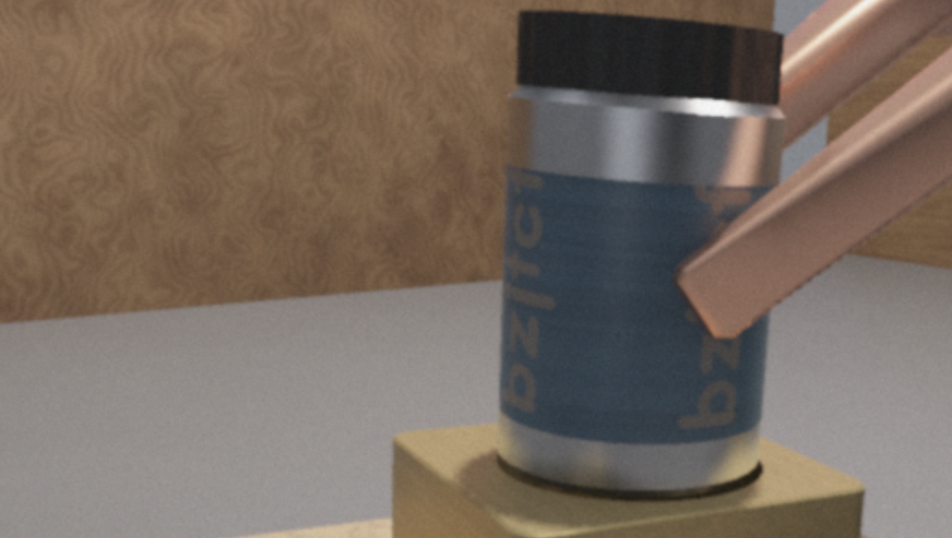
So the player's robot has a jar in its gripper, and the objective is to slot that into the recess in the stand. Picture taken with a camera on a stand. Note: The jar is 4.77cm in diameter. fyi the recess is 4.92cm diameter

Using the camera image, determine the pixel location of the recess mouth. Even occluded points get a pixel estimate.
x=631, y=460

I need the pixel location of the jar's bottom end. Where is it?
x=629, y=459

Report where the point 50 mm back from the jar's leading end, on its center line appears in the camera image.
x=644, y=187

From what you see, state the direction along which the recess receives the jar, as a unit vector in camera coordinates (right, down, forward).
[-0.07, 0.98, 0.20]

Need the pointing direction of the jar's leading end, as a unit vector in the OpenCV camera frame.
[-0.08, 0.97, 0.21]

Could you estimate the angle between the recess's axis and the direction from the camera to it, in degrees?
74°

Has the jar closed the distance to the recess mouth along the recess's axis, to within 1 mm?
Yes

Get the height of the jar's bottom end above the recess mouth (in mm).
0.5 mm

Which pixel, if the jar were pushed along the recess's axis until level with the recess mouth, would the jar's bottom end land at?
x=628, y=462

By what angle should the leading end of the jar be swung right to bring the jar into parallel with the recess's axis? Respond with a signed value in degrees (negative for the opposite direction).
0

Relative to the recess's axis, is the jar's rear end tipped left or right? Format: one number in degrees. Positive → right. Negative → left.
0

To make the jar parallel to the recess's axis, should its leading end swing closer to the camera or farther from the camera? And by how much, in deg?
Closer, 1°
